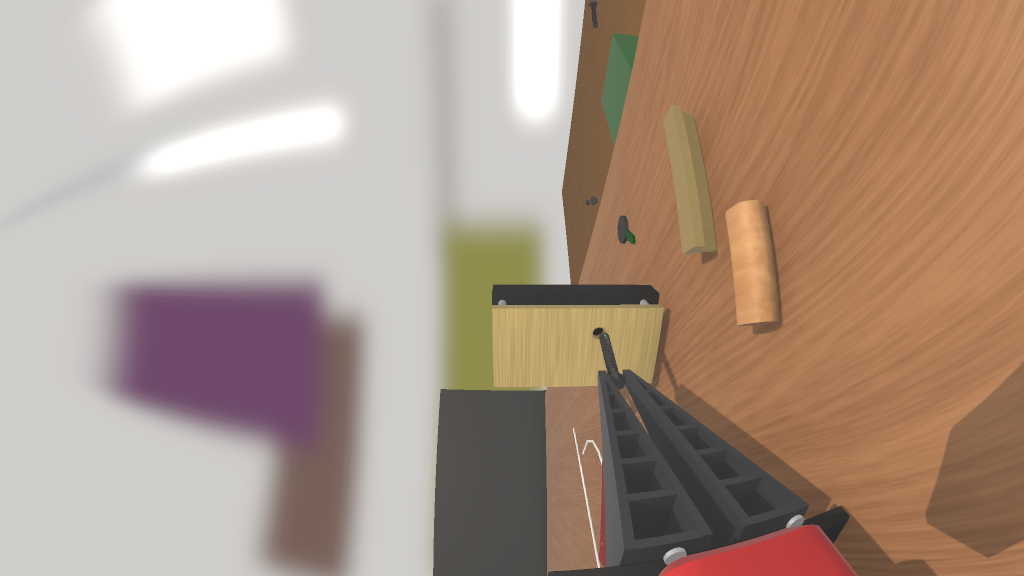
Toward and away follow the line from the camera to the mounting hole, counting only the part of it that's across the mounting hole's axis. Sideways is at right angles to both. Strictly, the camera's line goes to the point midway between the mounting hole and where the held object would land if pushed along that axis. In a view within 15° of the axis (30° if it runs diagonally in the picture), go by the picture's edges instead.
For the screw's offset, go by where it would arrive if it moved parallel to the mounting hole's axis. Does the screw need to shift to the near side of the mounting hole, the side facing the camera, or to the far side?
far
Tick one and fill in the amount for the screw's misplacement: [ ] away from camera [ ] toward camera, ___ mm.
Toward camera, 4 mm
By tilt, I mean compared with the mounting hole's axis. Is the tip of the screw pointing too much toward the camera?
Yes
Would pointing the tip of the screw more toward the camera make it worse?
Yes
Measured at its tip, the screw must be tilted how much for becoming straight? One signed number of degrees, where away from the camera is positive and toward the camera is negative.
+13°
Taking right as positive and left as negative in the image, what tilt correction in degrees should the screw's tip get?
-8°
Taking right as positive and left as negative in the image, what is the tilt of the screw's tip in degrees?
8°
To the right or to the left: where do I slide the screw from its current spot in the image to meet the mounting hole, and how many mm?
To the left, 2 mm
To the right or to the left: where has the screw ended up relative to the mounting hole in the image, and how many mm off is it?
To the right, 2 mm
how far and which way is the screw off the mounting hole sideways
2 mm right
